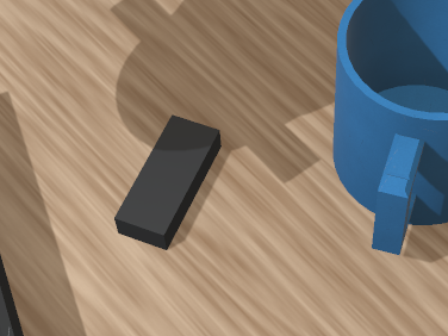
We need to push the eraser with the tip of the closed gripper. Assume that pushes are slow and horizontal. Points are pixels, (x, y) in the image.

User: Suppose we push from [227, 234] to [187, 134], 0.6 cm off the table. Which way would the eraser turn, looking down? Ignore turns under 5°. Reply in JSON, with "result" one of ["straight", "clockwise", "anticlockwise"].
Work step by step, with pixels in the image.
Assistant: In the image, it goes mostly up.
The center of mass is at [169, 181].
The push's line passes right of the center of mass.
Pushing up, right of the center of mass, turns it counterclockwise.
Answer: {"result": "anticlockwise"}
